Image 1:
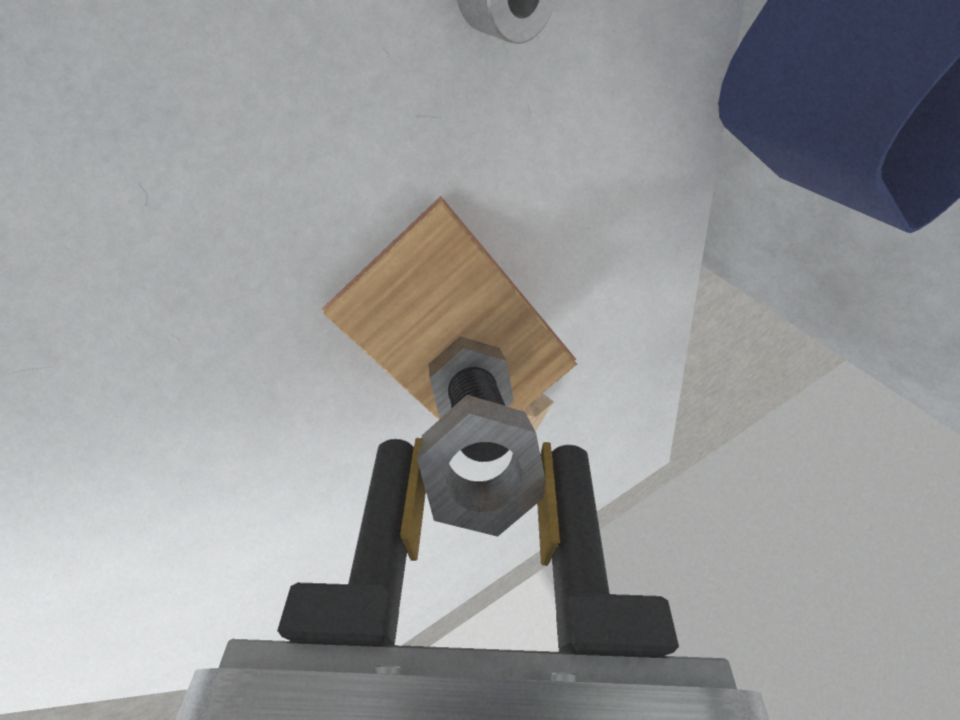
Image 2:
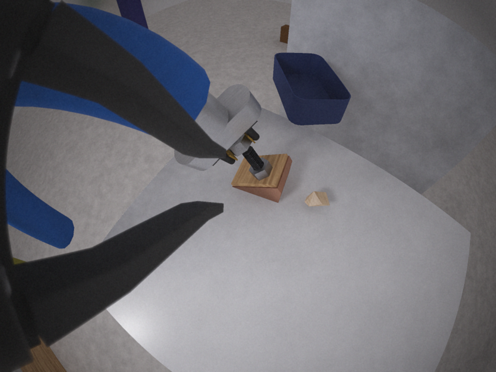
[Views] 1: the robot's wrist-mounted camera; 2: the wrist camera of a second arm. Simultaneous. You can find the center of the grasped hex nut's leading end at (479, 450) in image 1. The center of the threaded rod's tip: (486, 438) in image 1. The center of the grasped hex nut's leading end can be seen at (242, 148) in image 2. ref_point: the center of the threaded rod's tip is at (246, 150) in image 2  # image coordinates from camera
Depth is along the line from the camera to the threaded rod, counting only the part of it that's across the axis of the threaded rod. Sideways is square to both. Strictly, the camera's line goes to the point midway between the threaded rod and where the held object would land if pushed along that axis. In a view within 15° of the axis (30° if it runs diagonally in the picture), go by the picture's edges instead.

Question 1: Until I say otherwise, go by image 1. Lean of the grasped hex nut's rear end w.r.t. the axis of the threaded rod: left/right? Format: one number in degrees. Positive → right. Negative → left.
-2
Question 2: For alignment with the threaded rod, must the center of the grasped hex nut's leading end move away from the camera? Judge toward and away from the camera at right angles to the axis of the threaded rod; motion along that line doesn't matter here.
Yes
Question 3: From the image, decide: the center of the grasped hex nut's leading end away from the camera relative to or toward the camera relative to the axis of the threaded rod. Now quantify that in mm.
Toward, 1 mm
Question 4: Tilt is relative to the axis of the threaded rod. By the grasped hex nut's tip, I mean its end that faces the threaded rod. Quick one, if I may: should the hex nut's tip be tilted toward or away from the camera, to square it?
Toward
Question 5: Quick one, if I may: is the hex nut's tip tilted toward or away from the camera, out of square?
Away
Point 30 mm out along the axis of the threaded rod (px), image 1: (504, 498)
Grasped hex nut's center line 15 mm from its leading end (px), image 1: (483, 473)
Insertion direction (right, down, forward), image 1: [-0.14, -0.35, 0.93]
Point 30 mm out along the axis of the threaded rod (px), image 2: (236, 136)
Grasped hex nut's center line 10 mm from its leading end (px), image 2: (238, 143)
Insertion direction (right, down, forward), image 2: [0.50, 0.57, 0.65]
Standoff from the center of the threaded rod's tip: 7 mm
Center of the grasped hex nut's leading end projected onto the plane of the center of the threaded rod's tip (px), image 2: (245, 151)
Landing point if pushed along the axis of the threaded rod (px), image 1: (476, 438)
